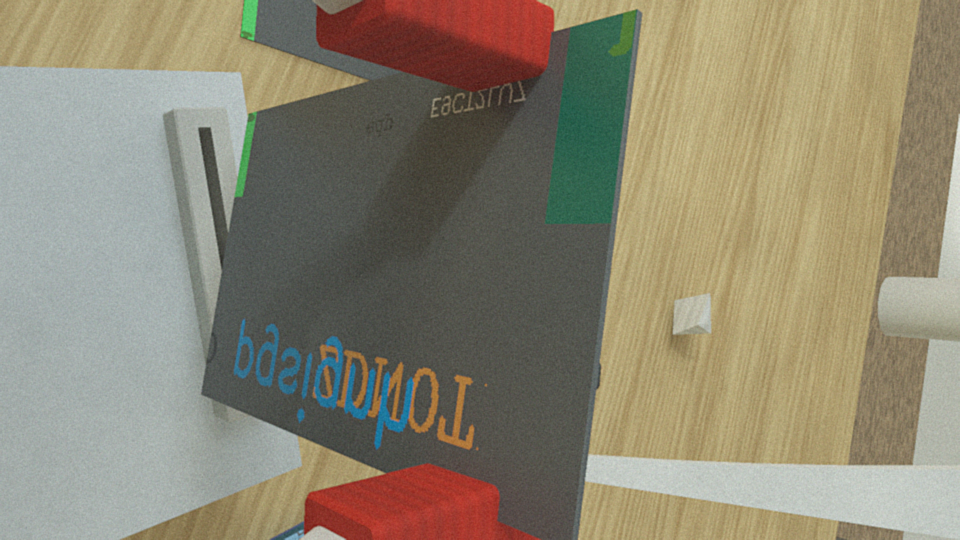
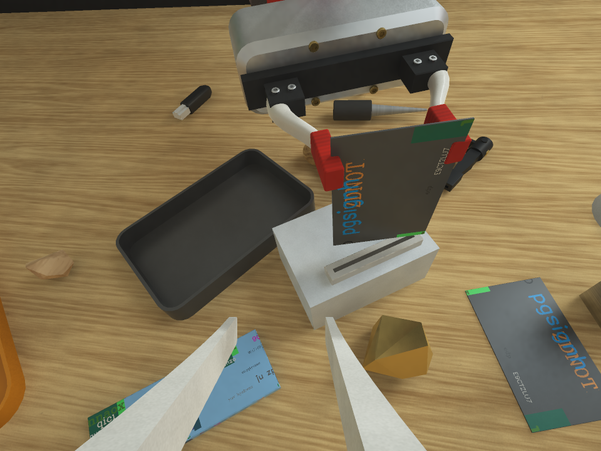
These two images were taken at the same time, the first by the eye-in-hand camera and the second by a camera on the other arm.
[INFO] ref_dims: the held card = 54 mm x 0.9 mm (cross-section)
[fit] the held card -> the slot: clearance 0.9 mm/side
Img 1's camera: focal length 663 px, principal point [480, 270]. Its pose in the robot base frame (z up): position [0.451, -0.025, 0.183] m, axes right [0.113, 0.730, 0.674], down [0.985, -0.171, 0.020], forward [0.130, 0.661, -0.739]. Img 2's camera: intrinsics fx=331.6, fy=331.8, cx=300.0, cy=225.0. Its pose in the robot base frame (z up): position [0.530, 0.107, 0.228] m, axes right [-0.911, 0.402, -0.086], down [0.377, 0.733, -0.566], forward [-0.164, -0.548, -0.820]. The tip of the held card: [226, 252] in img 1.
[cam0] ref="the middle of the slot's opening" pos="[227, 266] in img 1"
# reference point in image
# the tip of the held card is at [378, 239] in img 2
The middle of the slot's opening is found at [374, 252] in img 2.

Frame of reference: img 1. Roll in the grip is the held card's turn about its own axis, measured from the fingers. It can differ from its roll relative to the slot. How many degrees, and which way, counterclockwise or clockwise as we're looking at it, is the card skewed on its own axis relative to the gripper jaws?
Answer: 8 degrees clockwise

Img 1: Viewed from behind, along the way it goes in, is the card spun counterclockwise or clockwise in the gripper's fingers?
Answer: clockwise

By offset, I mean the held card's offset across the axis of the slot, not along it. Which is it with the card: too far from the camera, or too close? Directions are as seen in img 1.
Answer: Too close to the camera, 3.5 mm.

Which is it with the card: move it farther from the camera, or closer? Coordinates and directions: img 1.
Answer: Move it farther from the camera, 3.5 mm.

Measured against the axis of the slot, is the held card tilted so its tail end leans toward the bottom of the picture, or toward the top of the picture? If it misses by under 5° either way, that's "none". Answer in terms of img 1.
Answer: none

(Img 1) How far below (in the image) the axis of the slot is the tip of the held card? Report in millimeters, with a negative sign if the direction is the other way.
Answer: -2.7

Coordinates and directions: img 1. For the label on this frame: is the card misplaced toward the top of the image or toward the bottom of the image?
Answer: Top

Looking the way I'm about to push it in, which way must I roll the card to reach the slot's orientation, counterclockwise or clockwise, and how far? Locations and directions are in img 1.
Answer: Counterclockwise, 19°.

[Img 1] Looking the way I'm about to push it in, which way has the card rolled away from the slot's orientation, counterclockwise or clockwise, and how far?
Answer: Clockwise, 19°.

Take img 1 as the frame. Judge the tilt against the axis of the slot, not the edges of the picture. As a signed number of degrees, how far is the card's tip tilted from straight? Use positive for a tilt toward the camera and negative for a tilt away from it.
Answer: +3°

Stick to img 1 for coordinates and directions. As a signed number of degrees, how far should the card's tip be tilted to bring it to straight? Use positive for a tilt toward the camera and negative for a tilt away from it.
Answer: -3°
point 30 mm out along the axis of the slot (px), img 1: [296, 268]
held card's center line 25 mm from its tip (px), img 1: [293, 255]
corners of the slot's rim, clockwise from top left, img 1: [197, 127], [210, 126], [254, 395], [242, 399]
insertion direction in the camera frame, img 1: [-0.67, -0.02, 0.74]
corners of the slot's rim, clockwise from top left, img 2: [332, 269], [412, 233], [414, 236], [334, 272]
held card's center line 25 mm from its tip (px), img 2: [383, 216]
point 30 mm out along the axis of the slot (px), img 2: [380, 224]
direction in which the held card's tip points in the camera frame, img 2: [0.10, 0.52, 0.85]
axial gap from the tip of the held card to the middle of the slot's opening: 8.5 mm
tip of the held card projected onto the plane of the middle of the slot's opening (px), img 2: [376, 246]
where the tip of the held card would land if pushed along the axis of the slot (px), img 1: [210, 252]
